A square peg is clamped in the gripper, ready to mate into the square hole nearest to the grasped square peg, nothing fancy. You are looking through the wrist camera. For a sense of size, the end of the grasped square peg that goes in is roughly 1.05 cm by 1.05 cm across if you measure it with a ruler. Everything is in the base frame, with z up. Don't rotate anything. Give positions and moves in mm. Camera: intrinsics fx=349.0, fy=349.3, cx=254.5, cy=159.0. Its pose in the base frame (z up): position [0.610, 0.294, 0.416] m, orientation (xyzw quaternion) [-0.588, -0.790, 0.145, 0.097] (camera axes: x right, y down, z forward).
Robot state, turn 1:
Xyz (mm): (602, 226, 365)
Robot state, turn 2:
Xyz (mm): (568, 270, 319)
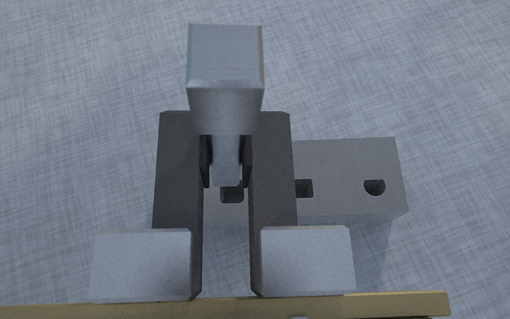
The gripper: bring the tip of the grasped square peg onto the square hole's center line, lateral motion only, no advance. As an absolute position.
(568, 270, 319)
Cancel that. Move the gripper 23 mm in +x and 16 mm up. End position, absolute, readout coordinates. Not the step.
(591, 270, 335)
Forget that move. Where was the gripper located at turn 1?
(602, 226, 365)
